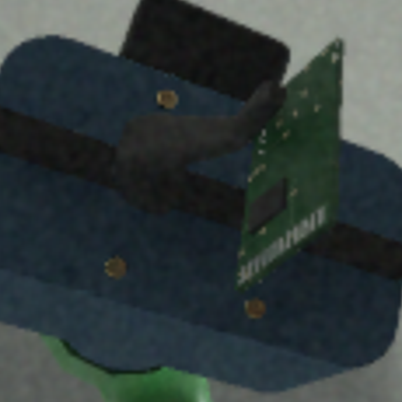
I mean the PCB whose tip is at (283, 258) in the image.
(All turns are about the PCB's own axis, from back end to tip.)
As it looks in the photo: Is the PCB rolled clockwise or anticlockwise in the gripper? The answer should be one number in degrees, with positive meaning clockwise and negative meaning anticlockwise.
16.2
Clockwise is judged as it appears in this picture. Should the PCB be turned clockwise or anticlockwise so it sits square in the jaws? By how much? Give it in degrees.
anticlockwise, 16.2°
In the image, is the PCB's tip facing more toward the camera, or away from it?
toward
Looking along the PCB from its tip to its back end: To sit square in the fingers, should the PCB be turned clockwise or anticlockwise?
anticlockwise
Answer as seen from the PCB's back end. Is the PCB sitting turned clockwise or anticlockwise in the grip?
anticlockwise
